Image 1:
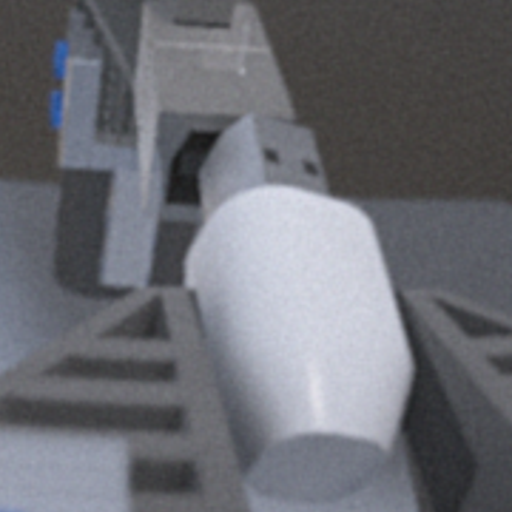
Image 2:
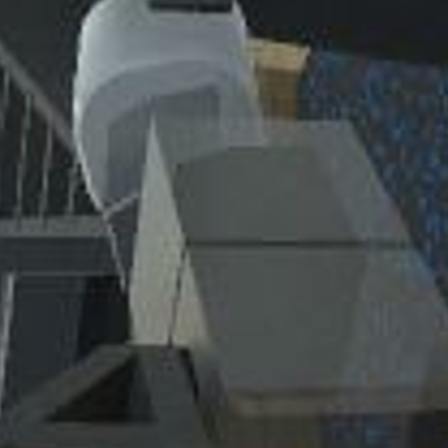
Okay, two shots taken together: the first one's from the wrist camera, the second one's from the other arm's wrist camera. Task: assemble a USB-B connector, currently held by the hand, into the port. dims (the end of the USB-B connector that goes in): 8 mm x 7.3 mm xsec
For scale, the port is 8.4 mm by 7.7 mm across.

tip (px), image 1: [260, 152]
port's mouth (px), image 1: [218, 170]
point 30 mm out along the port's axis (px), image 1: [265, 426]
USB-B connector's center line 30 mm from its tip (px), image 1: [313, 446]
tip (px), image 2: [175, 242]
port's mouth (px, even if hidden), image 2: [237, 212]
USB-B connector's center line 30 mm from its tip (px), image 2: [167, 40]
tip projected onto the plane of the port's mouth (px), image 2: [179, 257]
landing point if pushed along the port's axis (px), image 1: [257, 142]

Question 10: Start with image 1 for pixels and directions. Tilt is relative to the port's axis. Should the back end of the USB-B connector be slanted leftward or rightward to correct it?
It should be slanted rightward.

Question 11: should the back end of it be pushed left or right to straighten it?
right

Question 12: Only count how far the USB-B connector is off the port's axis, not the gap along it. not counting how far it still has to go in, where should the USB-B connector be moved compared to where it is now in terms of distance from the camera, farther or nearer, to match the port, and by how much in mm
farther, 1.7 mm

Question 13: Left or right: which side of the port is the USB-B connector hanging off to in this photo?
right

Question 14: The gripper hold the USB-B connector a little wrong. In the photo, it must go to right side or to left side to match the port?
Left side

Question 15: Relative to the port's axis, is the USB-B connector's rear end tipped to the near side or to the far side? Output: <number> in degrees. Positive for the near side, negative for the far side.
-6

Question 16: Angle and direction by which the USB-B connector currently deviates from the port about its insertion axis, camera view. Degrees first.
17° clockwise

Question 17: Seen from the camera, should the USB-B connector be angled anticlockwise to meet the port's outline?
Yes

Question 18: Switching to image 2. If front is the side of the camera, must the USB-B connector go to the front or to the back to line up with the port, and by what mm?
To the front, 1.8 mm.

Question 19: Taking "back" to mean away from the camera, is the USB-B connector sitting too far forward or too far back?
too far back
